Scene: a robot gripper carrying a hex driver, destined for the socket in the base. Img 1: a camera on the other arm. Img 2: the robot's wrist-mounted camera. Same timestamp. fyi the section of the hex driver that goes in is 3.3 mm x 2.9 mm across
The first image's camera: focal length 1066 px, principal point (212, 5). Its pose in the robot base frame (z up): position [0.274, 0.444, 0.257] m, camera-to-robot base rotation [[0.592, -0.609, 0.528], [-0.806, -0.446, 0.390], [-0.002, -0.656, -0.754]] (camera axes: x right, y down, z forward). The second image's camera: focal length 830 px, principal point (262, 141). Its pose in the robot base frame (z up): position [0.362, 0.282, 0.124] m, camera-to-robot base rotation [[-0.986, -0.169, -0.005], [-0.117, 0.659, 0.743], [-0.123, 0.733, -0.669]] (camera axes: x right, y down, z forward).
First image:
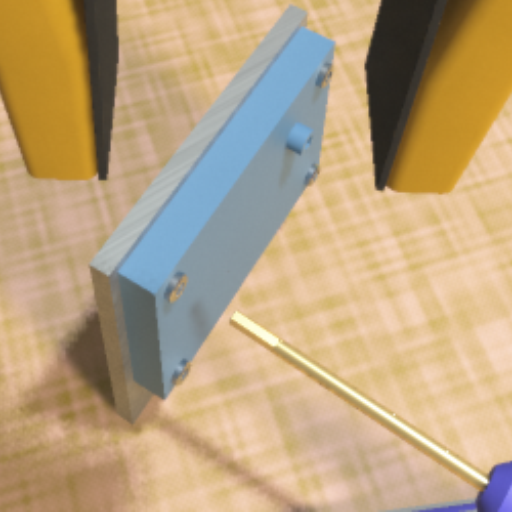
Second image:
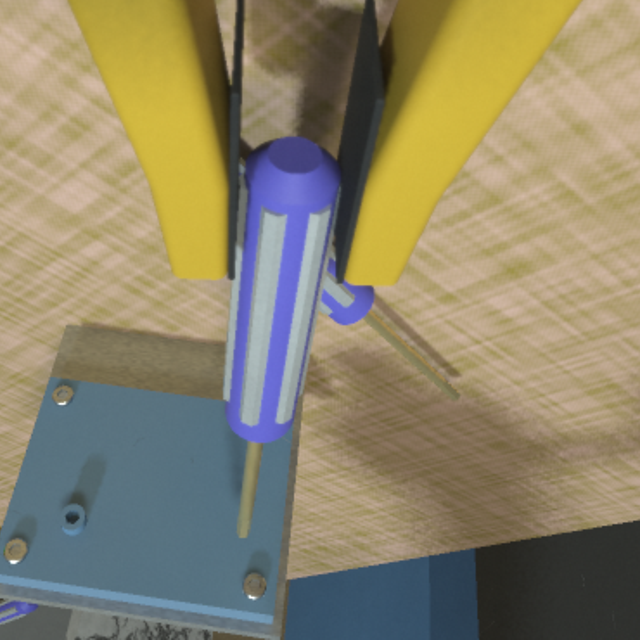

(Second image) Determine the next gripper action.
Swing the hex driver's tail end 3° left and 5° toward the camera, pivoting on its tip. Turn it 6° clockwise, as seen from its tail end. Shift the hex driver 40.6 mm left and 15.2 mm away from the camera. Then slide it straight in.
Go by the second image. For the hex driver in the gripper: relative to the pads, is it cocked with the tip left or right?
left
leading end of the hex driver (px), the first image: (232, 316)
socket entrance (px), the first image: (308, 143)
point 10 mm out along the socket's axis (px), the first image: (348, 163)
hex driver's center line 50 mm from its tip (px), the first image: (462, 468)
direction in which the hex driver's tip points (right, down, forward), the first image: [-0.83, -0.47, 0.29]
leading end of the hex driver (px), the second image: (243, 532)
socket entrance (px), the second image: (72, 516)
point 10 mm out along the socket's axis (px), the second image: (67, 503)
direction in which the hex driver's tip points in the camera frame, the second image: [-0.07, 0.73, 0.67]
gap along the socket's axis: 7.0 mm
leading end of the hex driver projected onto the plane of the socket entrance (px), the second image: (242, 541)
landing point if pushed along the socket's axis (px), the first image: (202, 298)
